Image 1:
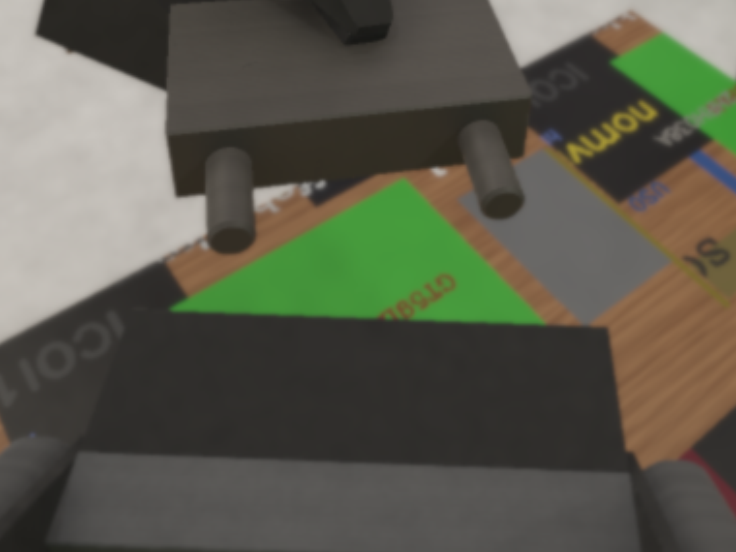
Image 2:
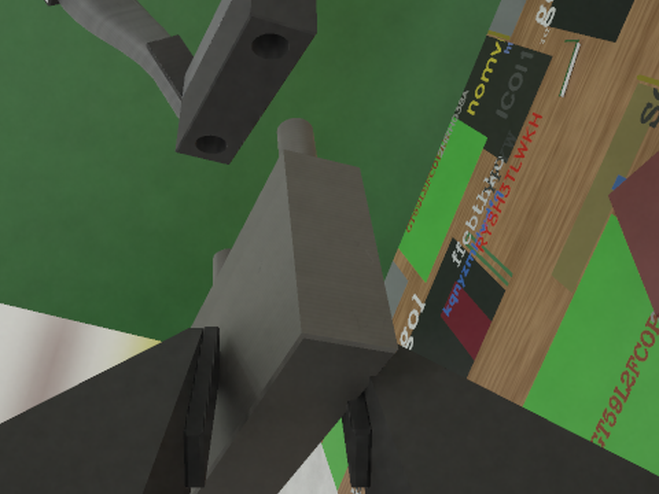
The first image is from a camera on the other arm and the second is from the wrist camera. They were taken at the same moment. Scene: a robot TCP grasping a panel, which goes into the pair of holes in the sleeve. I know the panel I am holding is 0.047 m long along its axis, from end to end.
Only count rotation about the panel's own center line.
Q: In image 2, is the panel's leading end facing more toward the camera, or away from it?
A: away
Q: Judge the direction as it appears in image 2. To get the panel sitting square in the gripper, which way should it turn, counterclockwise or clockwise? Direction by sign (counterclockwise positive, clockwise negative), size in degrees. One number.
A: 21
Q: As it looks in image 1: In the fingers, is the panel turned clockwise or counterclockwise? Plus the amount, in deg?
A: 21 degrees counterclockwise
